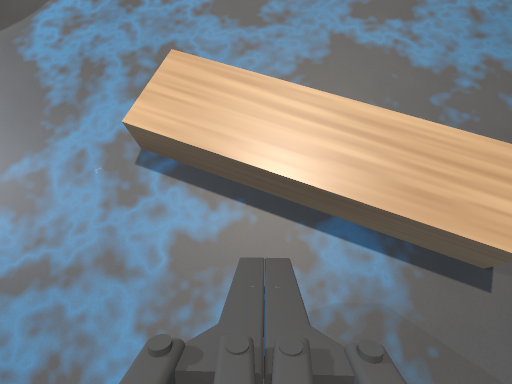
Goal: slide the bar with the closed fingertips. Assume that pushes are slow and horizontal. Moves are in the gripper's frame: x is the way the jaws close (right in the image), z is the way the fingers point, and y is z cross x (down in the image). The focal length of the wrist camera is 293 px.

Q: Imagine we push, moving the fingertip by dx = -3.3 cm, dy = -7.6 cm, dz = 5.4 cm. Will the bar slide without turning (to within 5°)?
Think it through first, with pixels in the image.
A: The push goes from [264, 281] to [198, 79].
In the image, it goes mostly up.
The center of mass is at [313, 148].
The push's line passes left of the center of mass.
Pushing up, left of the center of mass, turns it clockwise.
Answer: No

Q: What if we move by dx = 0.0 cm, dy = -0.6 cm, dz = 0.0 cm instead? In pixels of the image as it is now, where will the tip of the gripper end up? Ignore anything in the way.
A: [264, 264]
